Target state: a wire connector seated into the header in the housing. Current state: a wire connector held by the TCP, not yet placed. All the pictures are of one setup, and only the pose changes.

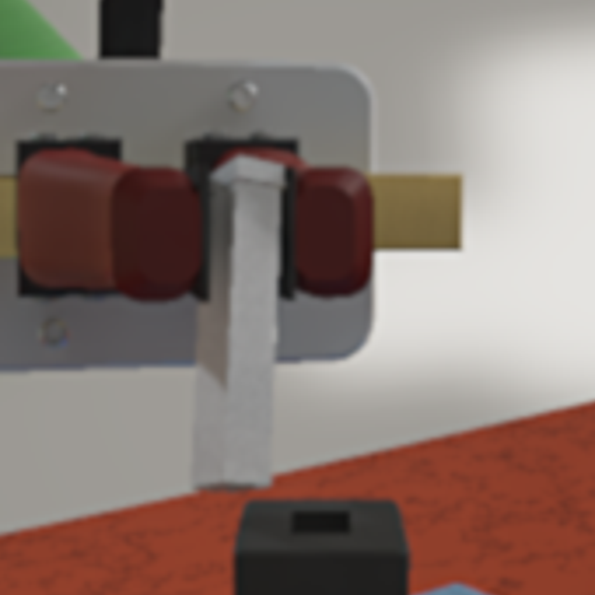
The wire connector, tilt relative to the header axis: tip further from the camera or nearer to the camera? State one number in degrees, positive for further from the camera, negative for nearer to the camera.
-19
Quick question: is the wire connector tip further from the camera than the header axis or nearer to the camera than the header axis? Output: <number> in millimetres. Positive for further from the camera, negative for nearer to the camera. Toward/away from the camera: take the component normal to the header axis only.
0.9
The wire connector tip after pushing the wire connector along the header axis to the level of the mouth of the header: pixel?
(230, 520)

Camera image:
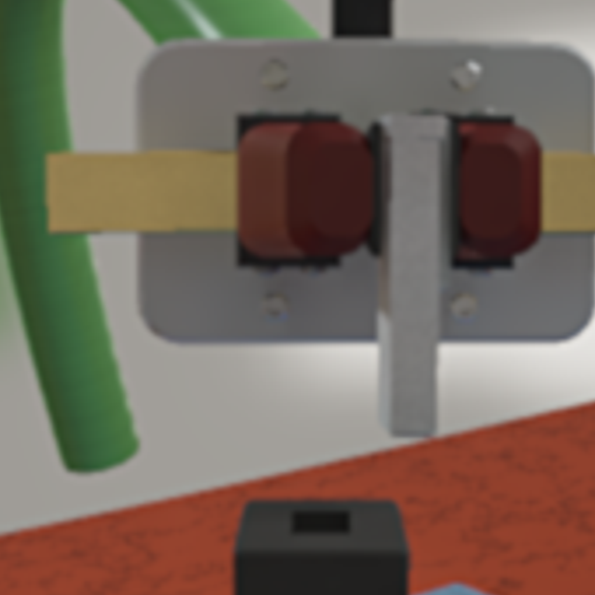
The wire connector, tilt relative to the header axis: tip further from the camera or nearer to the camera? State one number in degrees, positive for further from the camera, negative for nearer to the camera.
0
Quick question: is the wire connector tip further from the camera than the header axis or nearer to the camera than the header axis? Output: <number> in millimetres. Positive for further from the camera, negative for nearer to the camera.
9.5
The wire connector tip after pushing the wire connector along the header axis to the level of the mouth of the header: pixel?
(405, 496)

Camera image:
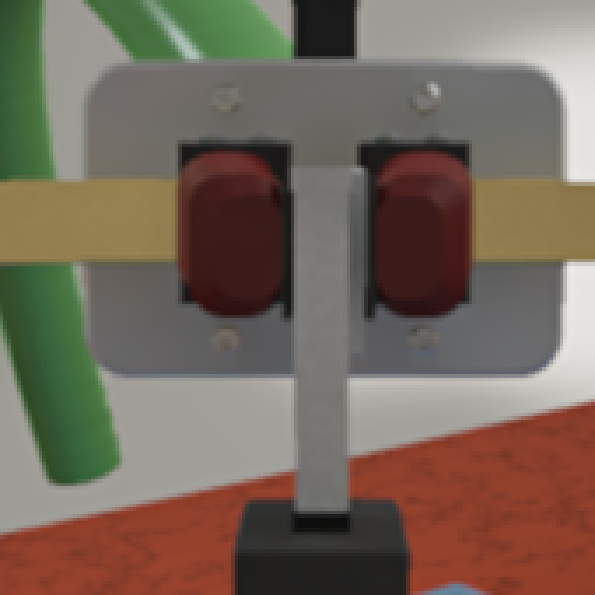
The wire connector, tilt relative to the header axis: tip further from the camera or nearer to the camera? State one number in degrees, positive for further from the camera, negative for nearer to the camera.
0
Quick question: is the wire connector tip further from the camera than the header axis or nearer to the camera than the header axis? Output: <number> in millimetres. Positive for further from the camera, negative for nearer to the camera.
0.0
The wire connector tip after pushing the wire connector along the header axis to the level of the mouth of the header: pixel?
(321, 522)

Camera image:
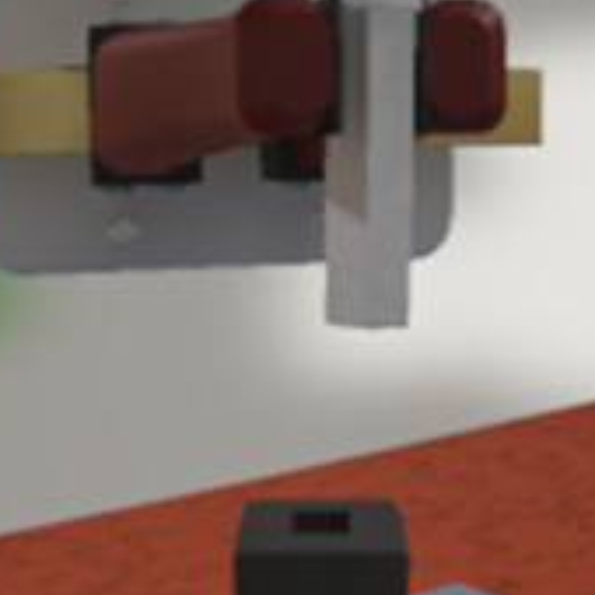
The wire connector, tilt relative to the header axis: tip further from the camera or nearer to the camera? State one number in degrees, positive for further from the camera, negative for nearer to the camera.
-2
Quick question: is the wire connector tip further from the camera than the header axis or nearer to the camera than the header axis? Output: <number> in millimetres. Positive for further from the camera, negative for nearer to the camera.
1.4
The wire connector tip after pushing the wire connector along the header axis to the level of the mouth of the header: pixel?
(365, 518)

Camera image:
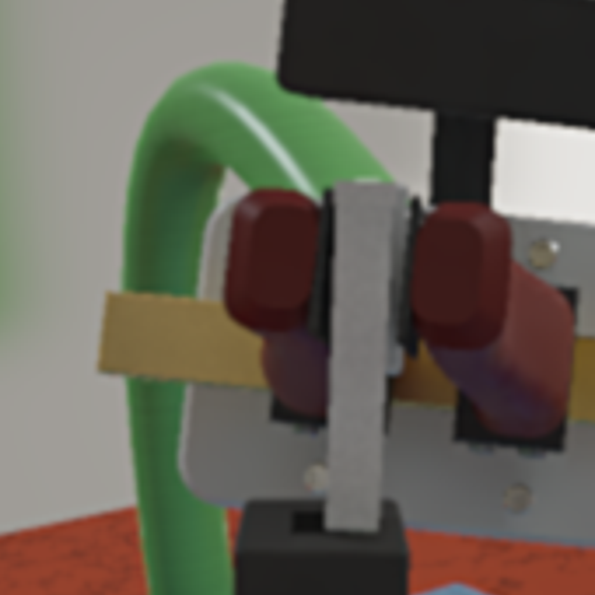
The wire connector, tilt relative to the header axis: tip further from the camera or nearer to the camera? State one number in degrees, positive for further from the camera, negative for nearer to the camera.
1
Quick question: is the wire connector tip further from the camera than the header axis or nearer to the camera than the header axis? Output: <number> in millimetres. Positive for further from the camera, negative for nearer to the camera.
-1.0
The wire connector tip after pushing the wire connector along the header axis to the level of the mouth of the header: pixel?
(351, 525)

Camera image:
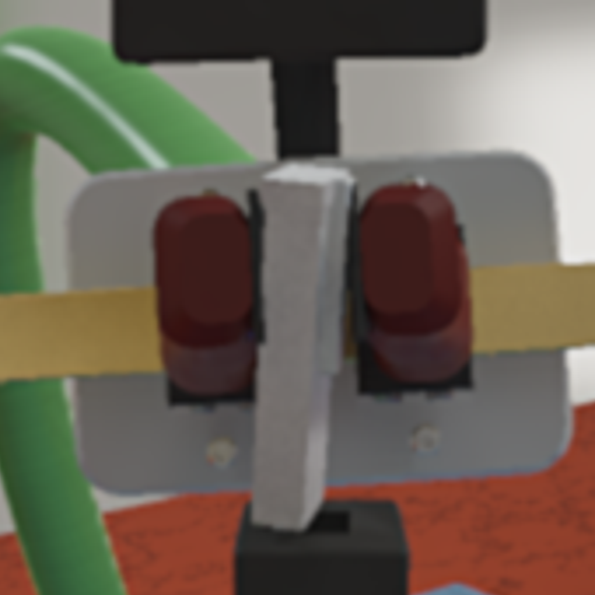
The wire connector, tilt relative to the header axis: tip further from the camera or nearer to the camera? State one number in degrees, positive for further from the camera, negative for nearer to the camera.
9
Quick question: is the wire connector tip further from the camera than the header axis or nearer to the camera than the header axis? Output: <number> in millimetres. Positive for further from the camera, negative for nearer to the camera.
-2.2
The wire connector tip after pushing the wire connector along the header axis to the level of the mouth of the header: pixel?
(287, 529)

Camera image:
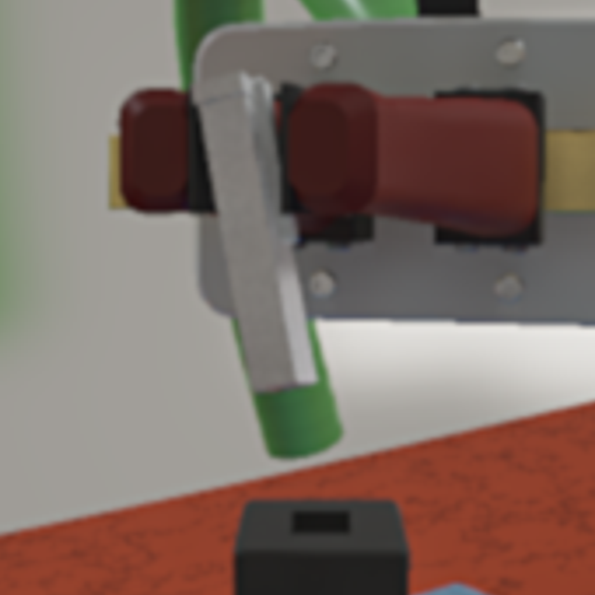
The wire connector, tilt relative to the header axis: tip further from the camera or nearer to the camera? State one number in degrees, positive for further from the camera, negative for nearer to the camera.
-12
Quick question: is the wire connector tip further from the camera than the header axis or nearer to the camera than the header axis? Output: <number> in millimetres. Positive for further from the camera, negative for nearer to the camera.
7.8
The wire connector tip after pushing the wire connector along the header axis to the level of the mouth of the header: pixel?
(285, 500)
